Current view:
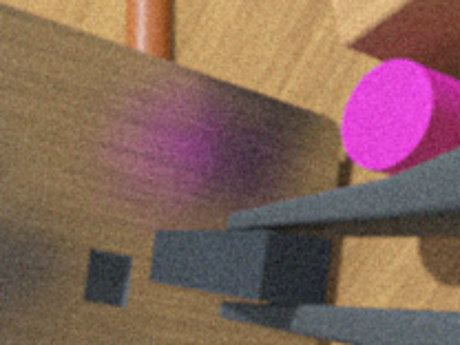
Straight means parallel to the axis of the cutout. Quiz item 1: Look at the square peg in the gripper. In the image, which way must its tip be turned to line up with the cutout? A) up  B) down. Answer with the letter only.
B
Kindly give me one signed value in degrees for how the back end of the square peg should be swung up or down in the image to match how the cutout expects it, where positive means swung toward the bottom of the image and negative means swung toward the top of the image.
-2°
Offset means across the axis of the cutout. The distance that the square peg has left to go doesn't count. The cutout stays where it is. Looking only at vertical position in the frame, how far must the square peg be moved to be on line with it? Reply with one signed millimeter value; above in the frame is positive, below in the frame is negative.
-4.1 mm
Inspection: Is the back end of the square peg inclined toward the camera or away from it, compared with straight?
The back end is inclined 19° toward the camera.
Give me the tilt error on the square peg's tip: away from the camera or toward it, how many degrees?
Away from the camera, 19°
